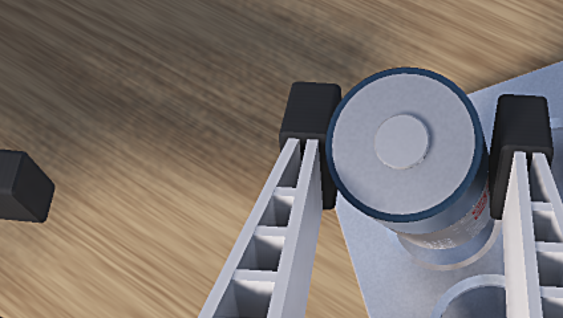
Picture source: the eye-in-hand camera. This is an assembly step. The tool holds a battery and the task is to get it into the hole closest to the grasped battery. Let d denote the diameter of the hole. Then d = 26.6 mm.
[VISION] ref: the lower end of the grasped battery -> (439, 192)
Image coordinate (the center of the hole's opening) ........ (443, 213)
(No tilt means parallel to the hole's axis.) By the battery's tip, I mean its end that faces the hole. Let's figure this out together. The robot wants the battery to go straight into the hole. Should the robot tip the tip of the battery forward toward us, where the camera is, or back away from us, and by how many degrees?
Forward toward us, 13 degrees.
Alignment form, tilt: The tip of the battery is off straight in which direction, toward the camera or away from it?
The tip is off straight by 13° away from the camera.
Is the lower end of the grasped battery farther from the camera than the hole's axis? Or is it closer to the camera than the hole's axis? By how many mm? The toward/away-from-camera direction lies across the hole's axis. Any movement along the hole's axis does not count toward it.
Closer, 4 mm
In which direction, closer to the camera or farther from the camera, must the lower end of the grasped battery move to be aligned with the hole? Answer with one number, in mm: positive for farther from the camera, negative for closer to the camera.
4
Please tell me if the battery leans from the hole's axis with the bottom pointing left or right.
Right
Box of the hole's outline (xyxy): [392, 166, 495, 262]
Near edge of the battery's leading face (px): (453, 247)
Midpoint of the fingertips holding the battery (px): (417, 126)
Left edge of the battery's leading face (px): (384, 205)
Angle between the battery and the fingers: 56°
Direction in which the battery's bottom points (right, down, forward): [0.13, 0.21, 0.97]
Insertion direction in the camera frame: [0.10, 0.43, 0.90]
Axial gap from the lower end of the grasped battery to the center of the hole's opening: 23 mm
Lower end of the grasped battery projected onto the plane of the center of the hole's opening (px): (447, 226)
